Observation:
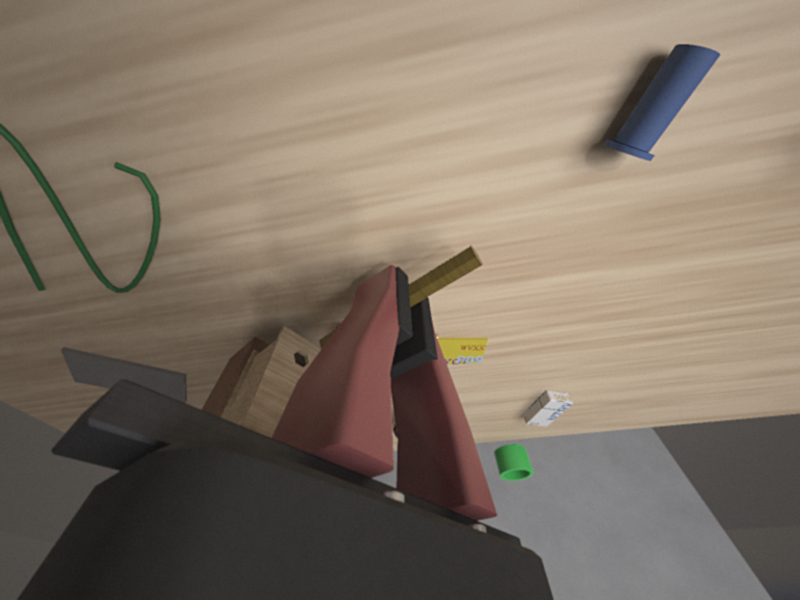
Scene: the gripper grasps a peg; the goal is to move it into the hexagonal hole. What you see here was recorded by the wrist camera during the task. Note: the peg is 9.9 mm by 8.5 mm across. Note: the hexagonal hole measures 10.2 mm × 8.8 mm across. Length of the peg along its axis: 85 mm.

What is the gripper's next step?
Swing the peg's rear end 3.1 deg up in the image, pivoting on its tip. Move the peg 1.7 mm up in the image and 0.5 mm farther from the camera. Then slide it straight in.
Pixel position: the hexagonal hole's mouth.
(301, 358)
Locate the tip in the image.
(326, 345)
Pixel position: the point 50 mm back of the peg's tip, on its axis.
(405, 298)
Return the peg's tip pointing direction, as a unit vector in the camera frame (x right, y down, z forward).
[-0.79, 0.48, 0.39]
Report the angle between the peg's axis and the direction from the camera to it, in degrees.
50.6 deg
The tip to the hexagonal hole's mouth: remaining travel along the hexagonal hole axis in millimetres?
19.5 mm
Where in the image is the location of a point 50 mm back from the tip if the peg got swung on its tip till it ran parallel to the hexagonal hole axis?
(400, 293)
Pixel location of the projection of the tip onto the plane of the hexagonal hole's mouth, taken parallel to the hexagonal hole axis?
(302, 361)
